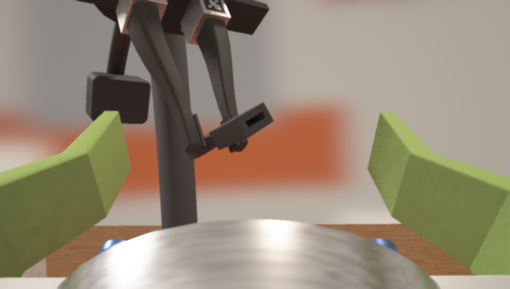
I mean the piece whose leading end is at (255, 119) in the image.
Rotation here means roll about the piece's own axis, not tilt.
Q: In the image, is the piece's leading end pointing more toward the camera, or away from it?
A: toward

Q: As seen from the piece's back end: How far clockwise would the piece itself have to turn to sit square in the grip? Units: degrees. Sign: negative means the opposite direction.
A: -25.5

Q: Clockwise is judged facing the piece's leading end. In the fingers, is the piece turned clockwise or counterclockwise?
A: counterclockwise
